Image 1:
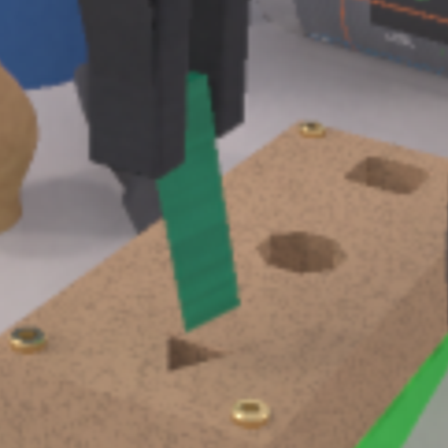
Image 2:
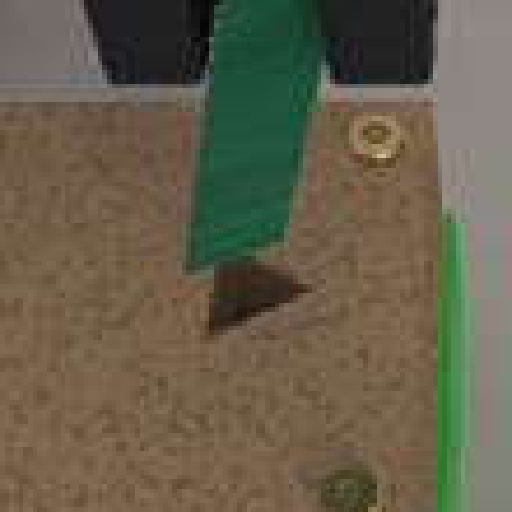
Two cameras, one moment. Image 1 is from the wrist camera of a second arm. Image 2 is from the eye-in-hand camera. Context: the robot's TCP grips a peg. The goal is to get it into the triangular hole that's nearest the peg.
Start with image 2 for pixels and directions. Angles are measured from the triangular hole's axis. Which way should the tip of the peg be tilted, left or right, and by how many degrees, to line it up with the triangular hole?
Right, 12 degrees
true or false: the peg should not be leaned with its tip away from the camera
true
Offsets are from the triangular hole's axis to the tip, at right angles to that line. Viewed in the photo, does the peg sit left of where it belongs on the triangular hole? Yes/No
Yes
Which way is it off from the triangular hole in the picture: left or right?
Left
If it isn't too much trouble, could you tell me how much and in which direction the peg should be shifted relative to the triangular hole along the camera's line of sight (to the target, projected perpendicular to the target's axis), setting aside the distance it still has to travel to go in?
1.8 mm toward the camera
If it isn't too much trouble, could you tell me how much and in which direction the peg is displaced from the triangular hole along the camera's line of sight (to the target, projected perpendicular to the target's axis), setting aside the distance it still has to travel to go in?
1.8 mm away from the camera
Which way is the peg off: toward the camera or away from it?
Away from the camera, 1.8 mm.
